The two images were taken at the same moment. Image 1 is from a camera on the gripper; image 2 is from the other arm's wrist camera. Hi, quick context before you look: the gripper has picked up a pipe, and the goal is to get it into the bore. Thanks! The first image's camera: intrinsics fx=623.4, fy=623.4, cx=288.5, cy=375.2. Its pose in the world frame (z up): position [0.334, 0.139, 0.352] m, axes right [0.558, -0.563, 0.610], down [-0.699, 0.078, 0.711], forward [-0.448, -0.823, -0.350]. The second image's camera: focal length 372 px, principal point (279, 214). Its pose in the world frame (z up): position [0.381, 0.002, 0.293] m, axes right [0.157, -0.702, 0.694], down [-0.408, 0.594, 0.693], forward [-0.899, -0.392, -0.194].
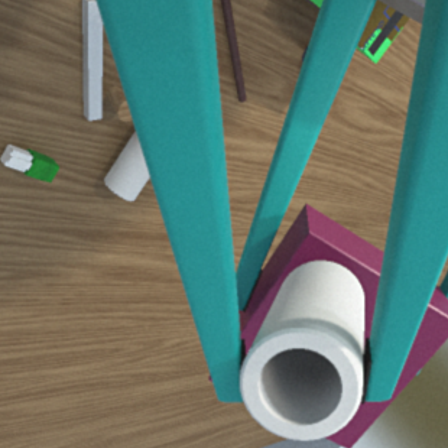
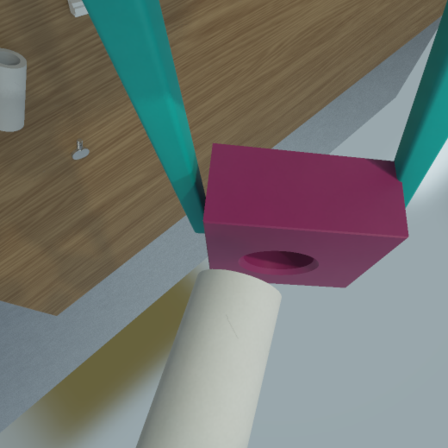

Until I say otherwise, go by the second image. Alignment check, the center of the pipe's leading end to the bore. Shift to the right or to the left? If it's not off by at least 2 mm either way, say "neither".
right

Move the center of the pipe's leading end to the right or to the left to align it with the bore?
right

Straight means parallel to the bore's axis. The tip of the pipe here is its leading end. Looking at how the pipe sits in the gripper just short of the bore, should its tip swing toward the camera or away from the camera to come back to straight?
Its tip should swing 5.3° toward the camera.

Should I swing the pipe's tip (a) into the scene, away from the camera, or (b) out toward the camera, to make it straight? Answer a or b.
b

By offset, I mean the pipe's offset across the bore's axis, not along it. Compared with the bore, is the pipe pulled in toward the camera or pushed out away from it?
Pulled in
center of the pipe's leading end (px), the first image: (321, 303)
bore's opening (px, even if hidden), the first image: (316, 352)
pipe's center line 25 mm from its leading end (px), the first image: (314, 330)
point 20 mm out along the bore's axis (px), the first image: (320, 385)
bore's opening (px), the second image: (278, 264)
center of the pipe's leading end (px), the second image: (239, 288)
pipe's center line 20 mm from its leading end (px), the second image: (219, 357)
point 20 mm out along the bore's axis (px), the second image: (276, 319)
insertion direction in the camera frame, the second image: [0.03, -0.91, 0.42]
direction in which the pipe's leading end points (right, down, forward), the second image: [0.22, -0.84, 0.50]
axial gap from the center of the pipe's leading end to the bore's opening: 14.8 mm
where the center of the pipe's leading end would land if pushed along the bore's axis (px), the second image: (242, 240)
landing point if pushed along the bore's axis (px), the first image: (318, 282)
